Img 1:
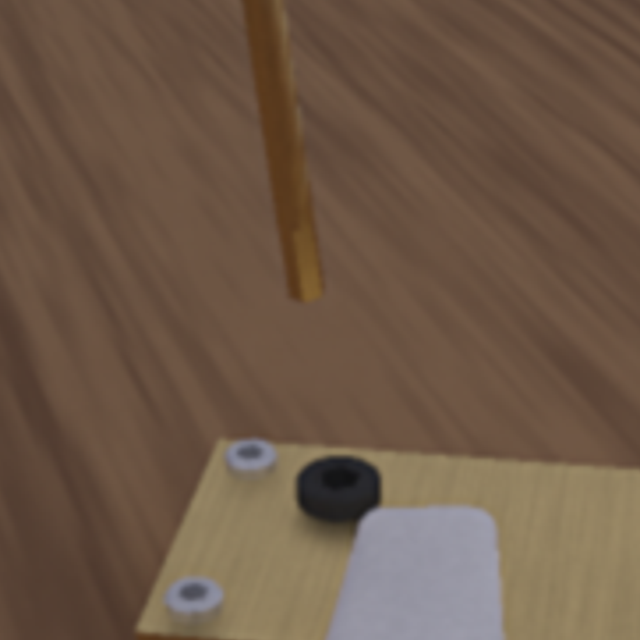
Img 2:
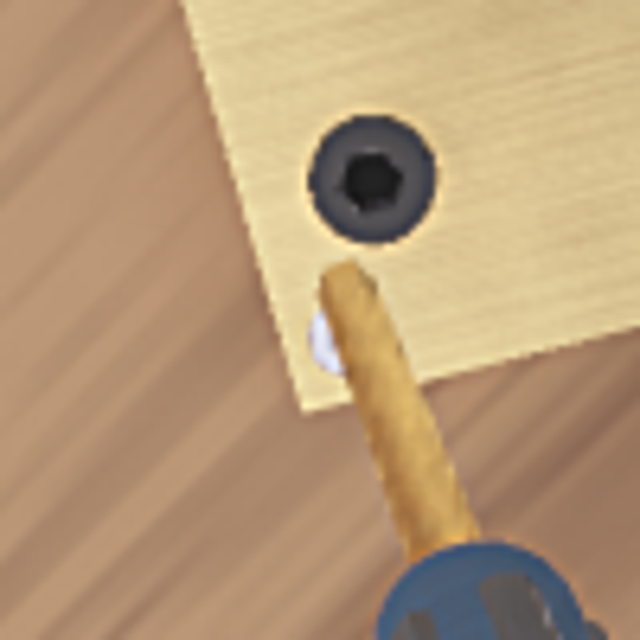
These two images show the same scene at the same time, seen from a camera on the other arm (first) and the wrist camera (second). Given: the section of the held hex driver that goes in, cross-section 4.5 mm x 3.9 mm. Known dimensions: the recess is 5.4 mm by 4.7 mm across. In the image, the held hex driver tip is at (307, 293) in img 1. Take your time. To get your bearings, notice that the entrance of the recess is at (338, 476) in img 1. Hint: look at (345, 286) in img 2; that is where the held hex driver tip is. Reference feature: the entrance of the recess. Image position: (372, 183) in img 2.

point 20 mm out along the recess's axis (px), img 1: (333, 331)
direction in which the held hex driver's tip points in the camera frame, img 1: [0.10, 0.78, 0.62]
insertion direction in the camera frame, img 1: [0.01, 0.84, 0.54]
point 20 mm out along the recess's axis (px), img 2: (363, 227)
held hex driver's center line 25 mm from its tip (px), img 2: (377, 371)
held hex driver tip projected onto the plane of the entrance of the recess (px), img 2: (356, 229)
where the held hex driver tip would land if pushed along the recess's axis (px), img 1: (314, 464)
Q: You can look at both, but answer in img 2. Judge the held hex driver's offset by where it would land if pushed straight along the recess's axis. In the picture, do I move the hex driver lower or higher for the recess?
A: Move it higher in the picture.
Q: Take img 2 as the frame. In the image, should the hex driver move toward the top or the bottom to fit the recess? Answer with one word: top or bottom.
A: top
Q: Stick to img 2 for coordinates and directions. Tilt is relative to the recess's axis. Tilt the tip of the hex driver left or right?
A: Right
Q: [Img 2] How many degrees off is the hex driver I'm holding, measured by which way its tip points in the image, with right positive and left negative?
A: -7°
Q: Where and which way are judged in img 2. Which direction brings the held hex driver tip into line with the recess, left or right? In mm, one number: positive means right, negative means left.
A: 1.3
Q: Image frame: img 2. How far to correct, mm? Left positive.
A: -1.3 mm
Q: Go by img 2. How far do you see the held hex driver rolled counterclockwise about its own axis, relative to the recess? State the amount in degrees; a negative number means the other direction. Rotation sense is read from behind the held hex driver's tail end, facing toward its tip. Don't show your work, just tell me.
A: 2
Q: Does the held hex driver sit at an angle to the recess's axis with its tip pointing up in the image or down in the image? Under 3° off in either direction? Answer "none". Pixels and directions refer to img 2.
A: none
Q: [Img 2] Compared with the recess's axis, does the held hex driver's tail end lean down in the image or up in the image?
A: down
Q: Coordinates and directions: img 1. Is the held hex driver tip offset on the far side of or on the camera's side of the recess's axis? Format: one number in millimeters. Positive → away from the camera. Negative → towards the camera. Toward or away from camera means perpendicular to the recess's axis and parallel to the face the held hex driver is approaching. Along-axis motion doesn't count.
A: 3.0
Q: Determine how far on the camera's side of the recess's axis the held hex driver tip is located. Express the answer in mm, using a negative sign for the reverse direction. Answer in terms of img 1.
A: -3.0
